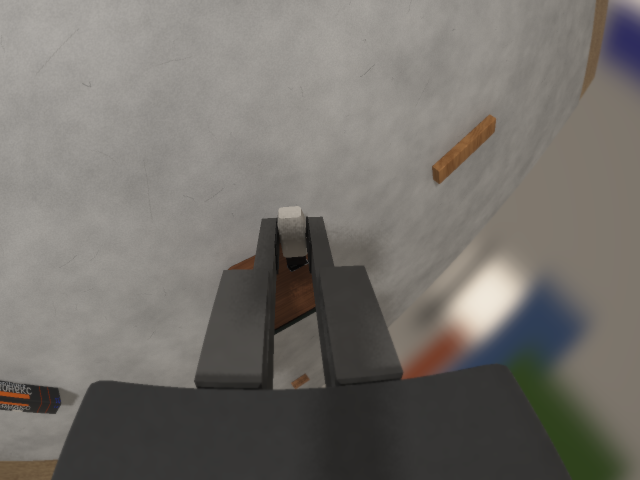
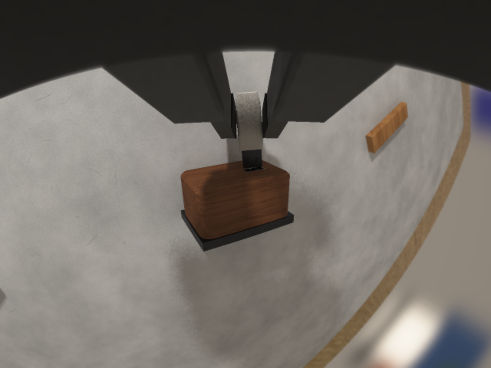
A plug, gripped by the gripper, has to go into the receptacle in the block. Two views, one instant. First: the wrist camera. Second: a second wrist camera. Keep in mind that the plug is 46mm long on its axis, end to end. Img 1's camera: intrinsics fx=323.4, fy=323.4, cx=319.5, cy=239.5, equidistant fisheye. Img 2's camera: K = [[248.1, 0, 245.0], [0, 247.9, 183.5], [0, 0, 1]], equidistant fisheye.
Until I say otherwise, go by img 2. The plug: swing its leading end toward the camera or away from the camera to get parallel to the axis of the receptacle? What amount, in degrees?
toward, 2°
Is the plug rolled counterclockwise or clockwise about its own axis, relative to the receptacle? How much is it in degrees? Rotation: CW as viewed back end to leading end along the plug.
clockwise, 30°
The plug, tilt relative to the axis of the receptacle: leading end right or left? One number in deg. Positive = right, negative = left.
4
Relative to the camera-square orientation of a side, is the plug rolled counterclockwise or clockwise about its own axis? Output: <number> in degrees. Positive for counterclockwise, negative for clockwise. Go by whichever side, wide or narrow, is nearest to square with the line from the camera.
-1
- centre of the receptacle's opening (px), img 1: (297, 264)
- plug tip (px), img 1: (296, 262)
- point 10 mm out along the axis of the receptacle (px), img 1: (297, 254)
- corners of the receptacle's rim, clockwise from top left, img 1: (287, 265), (304, 257), (308, 262), (291, 271)
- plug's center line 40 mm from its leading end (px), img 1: (290, 219)
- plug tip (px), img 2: (252, 166)
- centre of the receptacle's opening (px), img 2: (253, 169)
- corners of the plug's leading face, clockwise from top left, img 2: (243, 165), (262, 164), (262, 166), (243, 168)
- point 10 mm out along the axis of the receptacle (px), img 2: (253, 153)
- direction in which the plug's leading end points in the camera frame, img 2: [0.08, 0.91, 0.40]
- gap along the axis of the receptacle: 1.6 mm
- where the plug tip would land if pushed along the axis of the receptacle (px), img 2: (252, 168)
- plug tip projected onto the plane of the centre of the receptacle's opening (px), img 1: (296, 263)
